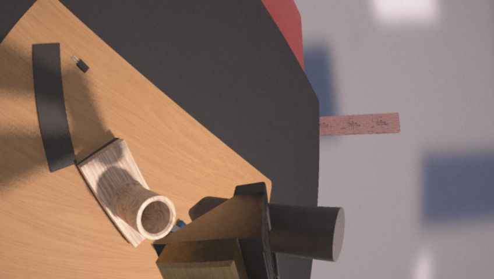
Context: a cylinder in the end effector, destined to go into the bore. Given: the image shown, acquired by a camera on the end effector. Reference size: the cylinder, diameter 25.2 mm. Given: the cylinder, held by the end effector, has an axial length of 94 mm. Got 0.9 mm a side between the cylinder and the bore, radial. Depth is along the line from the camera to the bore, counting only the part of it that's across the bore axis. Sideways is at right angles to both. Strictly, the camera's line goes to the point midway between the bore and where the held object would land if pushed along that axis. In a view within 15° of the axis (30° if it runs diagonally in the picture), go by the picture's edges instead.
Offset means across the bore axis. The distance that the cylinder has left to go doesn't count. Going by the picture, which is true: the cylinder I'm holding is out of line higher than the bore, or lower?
higher
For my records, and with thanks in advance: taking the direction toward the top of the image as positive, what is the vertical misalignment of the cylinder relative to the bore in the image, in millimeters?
+14.7 mm
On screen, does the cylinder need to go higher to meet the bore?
No
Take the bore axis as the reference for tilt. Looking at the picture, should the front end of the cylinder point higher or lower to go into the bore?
higher
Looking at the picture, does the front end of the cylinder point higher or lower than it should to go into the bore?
lower
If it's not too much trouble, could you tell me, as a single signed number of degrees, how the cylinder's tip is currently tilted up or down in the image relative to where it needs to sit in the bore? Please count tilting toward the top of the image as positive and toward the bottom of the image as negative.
-6°
